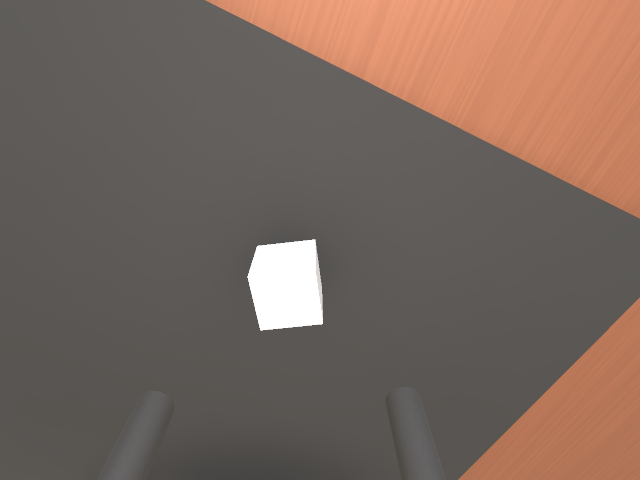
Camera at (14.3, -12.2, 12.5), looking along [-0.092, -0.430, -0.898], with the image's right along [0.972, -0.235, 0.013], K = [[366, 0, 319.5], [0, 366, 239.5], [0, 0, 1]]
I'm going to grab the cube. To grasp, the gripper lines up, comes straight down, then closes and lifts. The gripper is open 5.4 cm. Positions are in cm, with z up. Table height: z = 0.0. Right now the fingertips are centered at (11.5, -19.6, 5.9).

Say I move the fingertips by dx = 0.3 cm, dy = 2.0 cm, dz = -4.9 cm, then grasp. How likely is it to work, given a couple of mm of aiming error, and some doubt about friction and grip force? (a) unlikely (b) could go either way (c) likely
a
